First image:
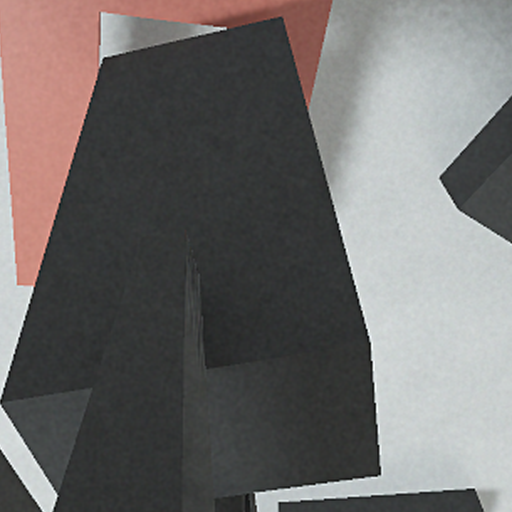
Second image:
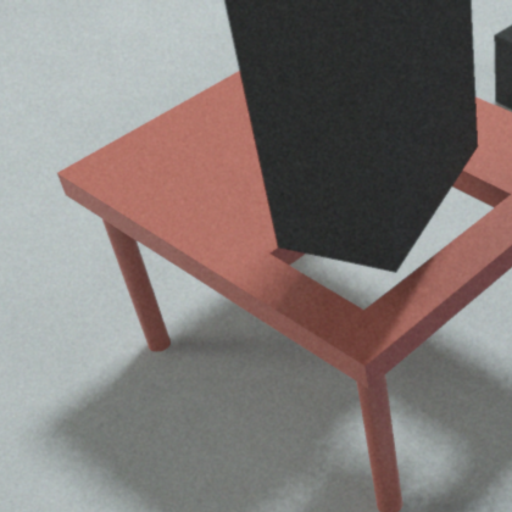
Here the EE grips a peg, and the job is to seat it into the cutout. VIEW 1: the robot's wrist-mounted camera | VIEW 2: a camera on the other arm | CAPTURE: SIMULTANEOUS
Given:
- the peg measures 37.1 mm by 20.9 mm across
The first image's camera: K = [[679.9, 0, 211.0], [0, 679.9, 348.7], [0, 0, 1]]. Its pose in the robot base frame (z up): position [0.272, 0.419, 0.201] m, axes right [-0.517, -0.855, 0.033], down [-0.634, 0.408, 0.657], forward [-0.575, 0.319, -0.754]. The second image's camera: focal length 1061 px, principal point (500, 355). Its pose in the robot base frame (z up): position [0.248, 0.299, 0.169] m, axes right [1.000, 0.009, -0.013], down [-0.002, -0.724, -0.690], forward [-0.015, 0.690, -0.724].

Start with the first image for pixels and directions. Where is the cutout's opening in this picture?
(186, 78)
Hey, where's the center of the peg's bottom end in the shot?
(202, 87)
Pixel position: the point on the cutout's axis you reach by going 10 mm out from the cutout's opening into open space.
(186, 95)
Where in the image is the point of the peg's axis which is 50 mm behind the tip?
(202, 213)
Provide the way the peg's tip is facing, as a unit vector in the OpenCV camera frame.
[-0.01, -0.68, 0.74]
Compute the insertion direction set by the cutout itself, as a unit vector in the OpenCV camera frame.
[-0.03, -0.66, 0.75]
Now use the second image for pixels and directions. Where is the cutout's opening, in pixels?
(393, 222)
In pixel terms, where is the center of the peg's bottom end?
(383, 194)
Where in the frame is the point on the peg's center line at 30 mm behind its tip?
(363, 31)
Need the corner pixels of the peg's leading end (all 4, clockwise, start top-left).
(372, 127), (478, 146), (396, 273), (277, 247)
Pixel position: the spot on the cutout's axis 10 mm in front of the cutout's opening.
(388, 177)
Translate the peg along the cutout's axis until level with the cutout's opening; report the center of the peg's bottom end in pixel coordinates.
(388, 235)
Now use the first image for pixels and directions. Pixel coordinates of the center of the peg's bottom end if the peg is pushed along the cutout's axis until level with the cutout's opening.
(201, 72)
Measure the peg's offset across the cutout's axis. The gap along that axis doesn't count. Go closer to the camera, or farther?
Farther.
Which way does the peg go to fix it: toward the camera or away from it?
Away from the camera, 1.1 mm.
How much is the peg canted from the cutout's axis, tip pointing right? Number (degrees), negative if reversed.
+1
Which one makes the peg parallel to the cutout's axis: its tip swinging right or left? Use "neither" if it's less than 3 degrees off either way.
neither
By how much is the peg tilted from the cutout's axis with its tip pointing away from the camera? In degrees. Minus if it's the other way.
-2
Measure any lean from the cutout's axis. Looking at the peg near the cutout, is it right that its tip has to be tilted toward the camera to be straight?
No
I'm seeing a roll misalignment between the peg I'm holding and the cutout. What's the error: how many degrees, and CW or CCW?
20° CCW
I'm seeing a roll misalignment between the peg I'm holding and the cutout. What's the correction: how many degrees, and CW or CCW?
20° CW
